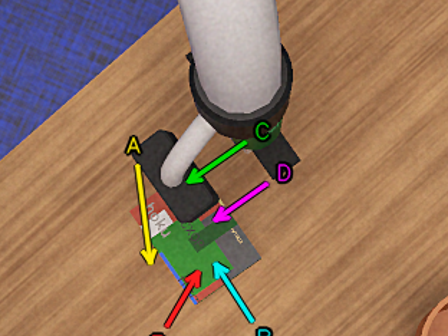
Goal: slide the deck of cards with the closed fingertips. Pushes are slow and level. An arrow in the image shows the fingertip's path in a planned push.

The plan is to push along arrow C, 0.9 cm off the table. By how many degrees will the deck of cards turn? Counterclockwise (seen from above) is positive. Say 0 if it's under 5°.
13
